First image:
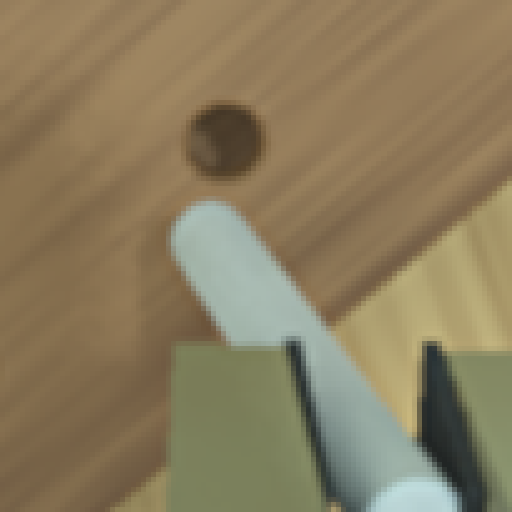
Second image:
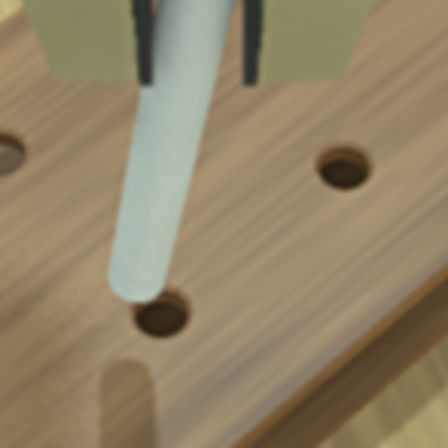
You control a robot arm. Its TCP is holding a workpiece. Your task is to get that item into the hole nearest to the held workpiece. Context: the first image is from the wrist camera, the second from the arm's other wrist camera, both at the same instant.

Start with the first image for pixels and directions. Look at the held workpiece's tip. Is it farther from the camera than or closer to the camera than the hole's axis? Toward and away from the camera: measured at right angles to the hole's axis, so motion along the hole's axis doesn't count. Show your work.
The first image: leading end at (208, 237), hole at (225, 143)
The second image: leading end at (136, 279), hole at (161, 311)
Let g be the gap along the axis, d the offset away from the first image's camera, and s the offset to the right in the first image
s ≈ -3.1 mm
In the first image it looks 6.2 mm out along the axis: 0.27 g + 0.96 d + 0.03 s = 6.2
In the second image it looks 3.4 mm out along the axis: 0.47 g - 0.86 d + 0.2 s = 3.4
Solving: g = 13.6 mm, d = 2.7 mm
So: farther
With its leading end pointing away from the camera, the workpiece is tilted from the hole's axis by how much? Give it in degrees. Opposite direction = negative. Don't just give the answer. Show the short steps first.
If it were straight, the workpiece would be seen about 18° from end-on
It's seen about 21° from end-on
Its rear end leans 21 - 18 = 3° farther from the camera, so its leading end points closer to the camera
So: -3
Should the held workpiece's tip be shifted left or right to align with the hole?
right
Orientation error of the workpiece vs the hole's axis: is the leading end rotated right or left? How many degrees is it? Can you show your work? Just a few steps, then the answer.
Leading end at (208, 237)
30 mm back along its center line: (311, 383)
If it were straight, that would be at (241, 384)
The difference has a component of 67.1 px right
At about 16.29 px/mm, that's 67.1 / 16.29 = 4.1 mm
Its rear end leans asin(4.1 / 30) = 8° that way, so its leading end points left
So: 8 degrees left
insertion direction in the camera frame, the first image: [0.01, -0.11, 0.99]
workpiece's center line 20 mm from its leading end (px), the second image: (159, 168)
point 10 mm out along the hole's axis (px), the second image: (159, 266)
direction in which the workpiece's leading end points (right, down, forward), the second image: [-0.14, 0.41, 0.90]
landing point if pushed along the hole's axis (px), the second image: (140, 340)
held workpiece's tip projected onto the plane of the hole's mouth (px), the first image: (196, 186)
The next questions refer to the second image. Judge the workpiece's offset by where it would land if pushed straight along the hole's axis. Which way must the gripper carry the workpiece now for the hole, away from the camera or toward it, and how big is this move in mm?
Away from the camera, 3.4 mm.
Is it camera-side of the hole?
Yes.
